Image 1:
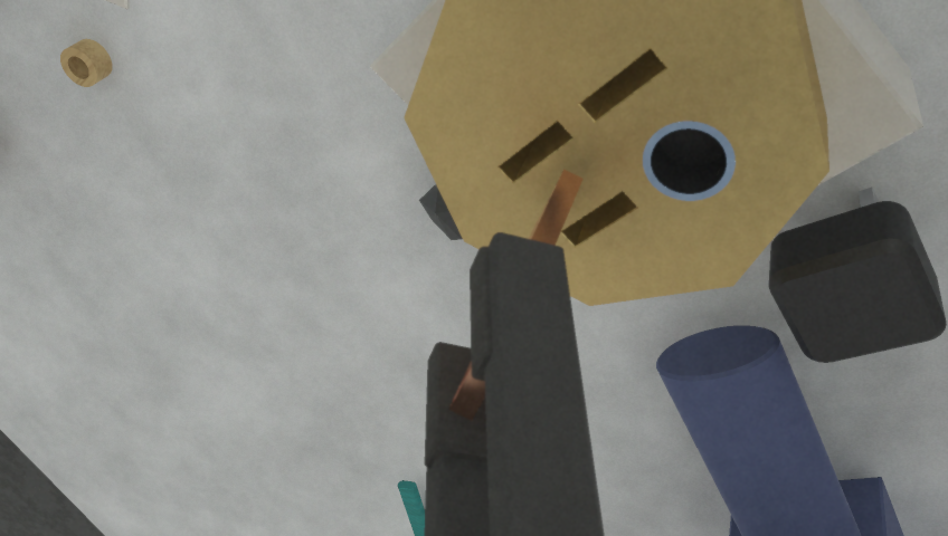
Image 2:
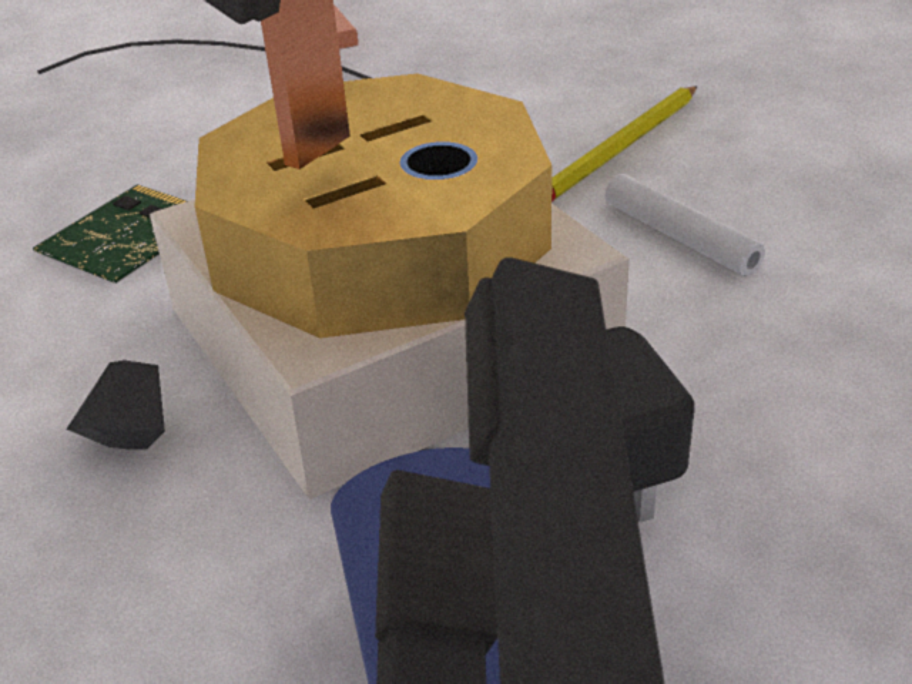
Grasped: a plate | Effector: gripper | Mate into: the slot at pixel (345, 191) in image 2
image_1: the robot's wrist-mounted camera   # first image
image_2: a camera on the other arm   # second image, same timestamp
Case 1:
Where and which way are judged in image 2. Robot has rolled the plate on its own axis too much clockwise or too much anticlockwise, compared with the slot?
anticlockwise
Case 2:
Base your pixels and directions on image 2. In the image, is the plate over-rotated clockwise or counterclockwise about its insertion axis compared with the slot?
counterclockwise
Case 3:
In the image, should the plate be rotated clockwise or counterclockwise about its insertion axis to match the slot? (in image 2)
clockwise
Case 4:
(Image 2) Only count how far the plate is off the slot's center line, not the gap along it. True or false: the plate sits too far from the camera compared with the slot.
True
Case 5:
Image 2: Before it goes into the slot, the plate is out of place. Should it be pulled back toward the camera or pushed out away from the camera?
Pulled back
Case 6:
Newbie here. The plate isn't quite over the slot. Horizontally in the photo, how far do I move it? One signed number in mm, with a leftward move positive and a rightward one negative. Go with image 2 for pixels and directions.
-6 mm
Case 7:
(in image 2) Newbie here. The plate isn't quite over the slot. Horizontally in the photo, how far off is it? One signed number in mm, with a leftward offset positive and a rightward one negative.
+6 mm
